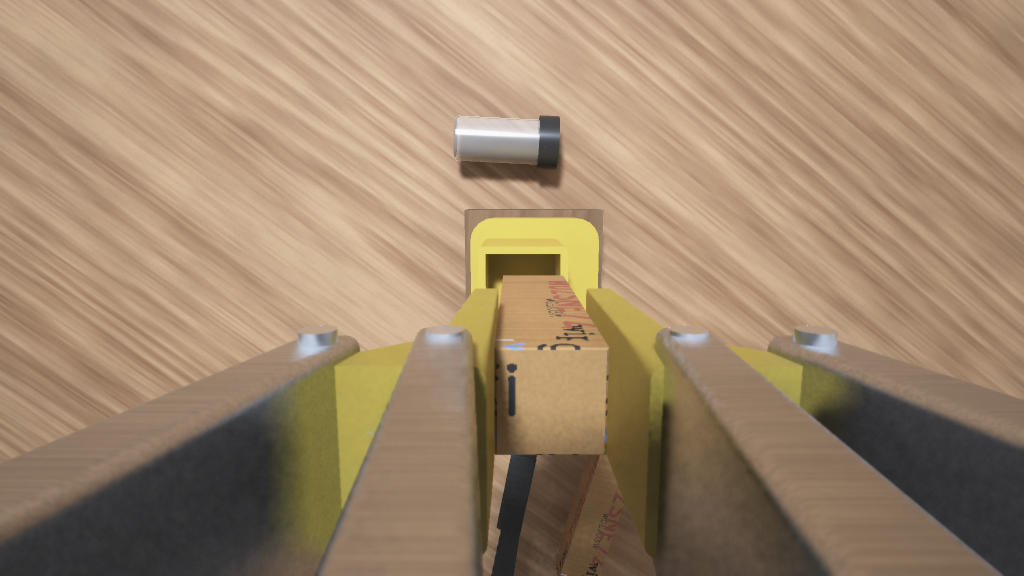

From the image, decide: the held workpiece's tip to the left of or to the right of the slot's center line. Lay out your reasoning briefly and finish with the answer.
Tip at (532, 304), slot at (523, 290)
Gap along the axis ≈ 21.7 mm
Pushed straight in, it lands at (530, 292)
Its miss has a component of 7.7 px to the right
Scale that way ≈ 2.81 px/mm
Offset = 7.7 / 2.81 = 2.7 mm
Answer: right

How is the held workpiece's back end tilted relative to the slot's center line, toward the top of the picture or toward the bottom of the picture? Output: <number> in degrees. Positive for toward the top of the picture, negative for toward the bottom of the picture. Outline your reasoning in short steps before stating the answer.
Tip at (532, 304)
50 mm back along its center line: (541, 349)
If it were straight, that would be at (541, 349)
The difference has a component of 0.0 px toward the bottom of the picture
At about 4.34 px/mm, that's 0.0 / 4.34 = 0.0 mm
Its back end leans asin(0.0 / 50) = 0° that way
Answer: 0

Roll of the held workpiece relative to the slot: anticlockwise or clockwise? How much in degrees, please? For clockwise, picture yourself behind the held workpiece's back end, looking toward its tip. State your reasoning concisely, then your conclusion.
Across its tip, its midline runs from (503, 304) to (562, 304)
Matched to the slot, that would run from (503, 304) to (562, 304)
So it's rolled about 0°
Answer: 0°

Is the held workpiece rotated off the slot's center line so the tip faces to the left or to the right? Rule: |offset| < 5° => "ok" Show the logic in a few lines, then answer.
Tip at (532, 304)
50 mm back along its center line: (541, 349)
If it were straight, that would be at (541, 349)
The difference has a component of 0.0 px to the right
At about 4.49 px/mm, that's 0.0 / 4.49 = 0.0 mm
Its back end leans asin(0.0 / 50) = 0° that way
Answer: ok

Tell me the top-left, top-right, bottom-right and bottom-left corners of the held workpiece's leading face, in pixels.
(503, 275), (563, 275), (562, 333), (503, 333)

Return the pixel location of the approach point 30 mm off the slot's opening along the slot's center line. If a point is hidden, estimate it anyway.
(524, 308)

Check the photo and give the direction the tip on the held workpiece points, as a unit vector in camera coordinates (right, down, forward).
[0.00, -0.15, 0.99]

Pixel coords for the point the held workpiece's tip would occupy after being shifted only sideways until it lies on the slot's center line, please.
(524, 302)
